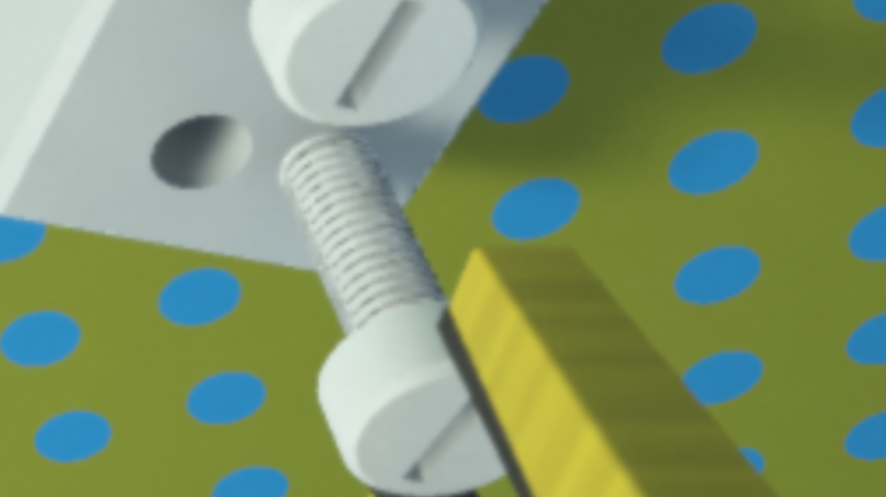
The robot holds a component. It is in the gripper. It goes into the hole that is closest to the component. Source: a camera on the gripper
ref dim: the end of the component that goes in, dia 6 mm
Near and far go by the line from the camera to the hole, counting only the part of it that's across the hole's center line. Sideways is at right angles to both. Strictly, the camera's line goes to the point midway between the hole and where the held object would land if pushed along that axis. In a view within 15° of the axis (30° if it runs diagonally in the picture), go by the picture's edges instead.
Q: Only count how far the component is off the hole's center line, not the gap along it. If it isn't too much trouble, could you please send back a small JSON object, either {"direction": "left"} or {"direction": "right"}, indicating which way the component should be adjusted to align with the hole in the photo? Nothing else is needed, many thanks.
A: {"direction": "left"}
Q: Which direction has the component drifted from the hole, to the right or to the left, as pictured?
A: It has drifted to the right.
